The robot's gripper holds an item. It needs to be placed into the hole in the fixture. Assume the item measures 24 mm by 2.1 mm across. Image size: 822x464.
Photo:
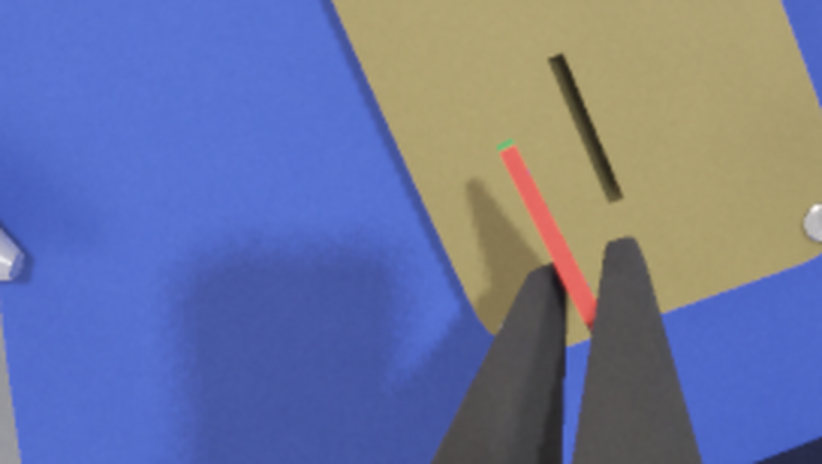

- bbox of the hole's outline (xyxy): [547, 53, 624, 204]

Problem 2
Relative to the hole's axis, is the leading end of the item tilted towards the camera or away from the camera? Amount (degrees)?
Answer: towards, 15 degrees

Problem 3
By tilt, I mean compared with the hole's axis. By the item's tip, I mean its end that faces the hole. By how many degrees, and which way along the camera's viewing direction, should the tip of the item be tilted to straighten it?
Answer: 15° away from the camera
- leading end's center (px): (535, 202)
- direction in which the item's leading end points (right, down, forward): [-0.36, -0.63, 0.69]
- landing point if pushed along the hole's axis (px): (557, 148)
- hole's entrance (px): (586, 130)

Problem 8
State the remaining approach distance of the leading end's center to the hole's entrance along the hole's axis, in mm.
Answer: Unclear from nearly end-on: probably 18 to 38 mm. A look from the side would settle it.

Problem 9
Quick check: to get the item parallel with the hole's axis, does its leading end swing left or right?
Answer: right

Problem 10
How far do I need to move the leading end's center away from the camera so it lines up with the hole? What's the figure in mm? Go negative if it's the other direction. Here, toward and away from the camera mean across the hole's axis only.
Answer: -4
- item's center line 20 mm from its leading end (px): (589, 306)

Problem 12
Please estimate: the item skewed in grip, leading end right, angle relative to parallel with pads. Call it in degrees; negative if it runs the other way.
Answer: -14
